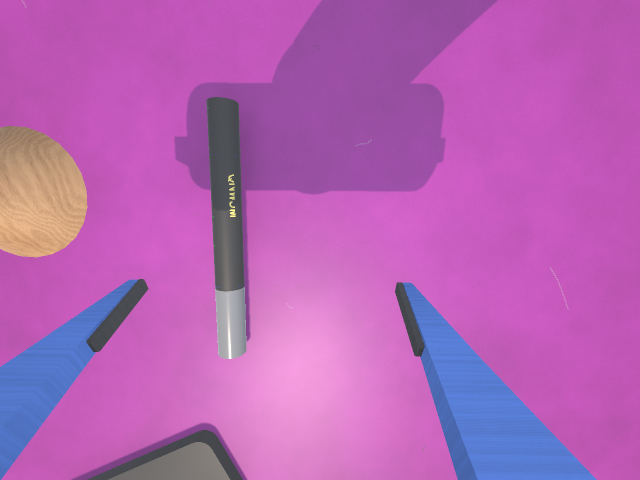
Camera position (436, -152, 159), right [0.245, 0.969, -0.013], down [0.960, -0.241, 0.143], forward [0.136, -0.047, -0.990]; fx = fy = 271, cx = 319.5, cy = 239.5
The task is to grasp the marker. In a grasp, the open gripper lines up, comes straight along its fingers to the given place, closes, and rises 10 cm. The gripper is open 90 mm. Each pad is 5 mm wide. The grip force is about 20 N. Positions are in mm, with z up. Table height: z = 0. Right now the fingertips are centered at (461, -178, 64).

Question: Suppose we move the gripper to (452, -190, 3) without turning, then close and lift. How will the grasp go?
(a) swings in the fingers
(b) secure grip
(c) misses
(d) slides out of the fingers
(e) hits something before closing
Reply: b

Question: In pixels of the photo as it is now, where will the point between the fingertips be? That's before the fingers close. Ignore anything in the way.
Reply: (266, 243)

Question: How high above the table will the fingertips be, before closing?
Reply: 3 mm
